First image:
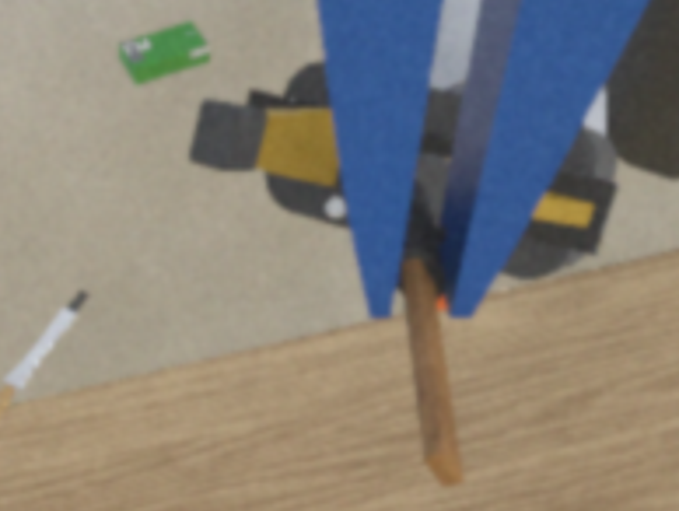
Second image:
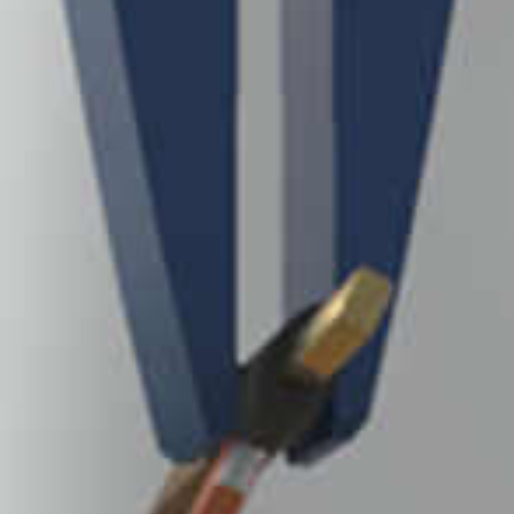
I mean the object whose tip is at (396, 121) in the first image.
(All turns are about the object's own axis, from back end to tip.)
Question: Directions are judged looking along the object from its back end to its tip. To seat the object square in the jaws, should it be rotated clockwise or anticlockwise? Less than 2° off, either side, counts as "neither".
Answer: Clockwise
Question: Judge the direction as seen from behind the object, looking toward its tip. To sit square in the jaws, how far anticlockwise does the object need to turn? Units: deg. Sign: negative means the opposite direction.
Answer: -27
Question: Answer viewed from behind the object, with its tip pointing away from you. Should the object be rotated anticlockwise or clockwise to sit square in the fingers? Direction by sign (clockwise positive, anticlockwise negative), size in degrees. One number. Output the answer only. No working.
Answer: 27
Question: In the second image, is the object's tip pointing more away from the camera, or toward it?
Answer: Toward
